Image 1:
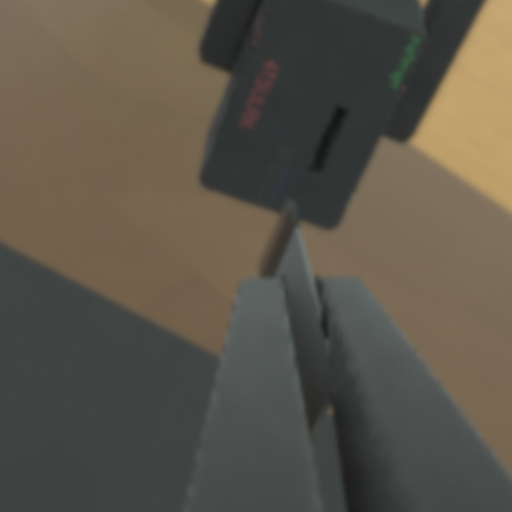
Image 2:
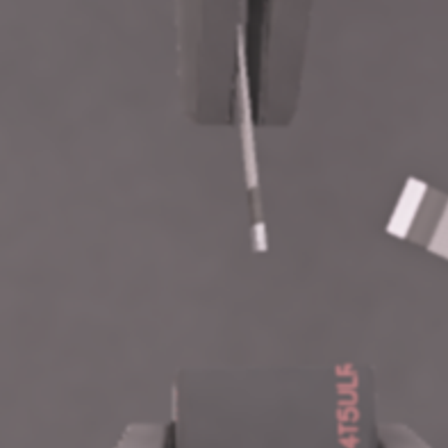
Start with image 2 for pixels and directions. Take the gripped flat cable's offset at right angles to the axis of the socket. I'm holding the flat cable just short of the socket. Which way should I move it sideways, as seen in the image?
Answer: Left.
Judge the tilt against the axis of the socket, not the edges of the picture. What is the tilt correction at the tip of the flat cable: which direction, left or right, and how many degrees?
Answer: Left, 5°
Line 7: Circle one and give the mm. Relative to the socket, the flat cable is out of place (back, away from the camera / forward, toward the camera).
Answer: Back, away from the camera, 8.0 mm
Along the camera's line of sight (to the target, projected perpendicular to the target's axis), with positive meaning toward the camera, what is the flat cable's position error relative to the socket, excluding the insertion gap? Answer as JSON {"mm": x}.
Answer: {"mm": -8.0}
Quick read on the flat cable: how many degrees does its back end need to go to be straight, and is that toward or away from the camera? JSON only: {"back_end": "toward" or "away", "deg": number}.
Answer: {"back_end": "away", "deg": 9}
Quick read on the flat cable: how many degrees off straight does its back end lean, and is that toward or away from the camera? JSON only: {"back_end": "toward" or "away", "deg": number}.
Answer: {"back_end": "toward", "deg": 9}
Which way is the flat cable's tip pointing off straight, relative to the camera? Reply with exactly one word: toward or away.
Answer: away
